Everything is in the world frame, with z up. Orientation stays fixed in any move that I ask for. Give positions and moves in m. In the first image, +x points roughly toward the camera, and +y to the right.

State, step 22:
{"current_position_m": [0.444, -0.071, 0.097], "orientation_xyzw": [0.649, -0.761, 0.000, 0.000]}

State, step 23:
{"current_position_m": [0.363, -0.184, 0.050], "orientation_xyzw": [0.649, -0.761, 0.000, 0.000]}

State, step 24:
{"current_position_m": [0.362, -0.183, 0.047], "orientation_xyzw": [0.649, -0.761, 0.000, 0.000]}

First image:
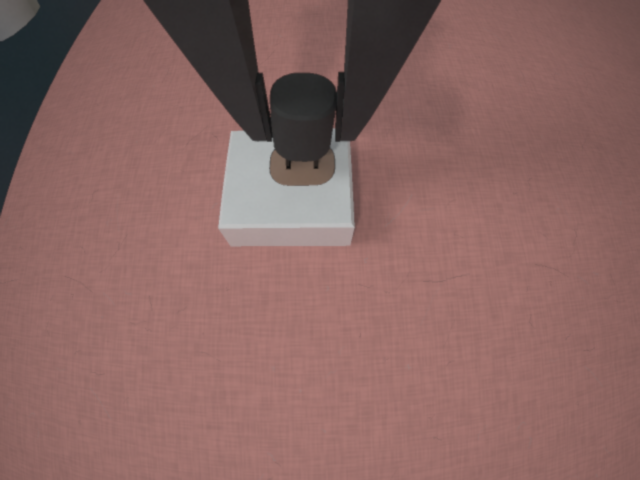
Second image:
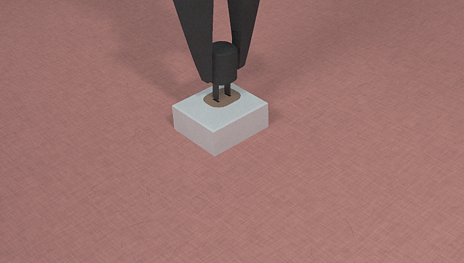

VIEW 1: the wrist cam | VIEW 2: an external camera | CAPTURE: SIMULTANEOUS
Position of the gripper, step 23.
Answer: [0.363, -0.184, 0.050]
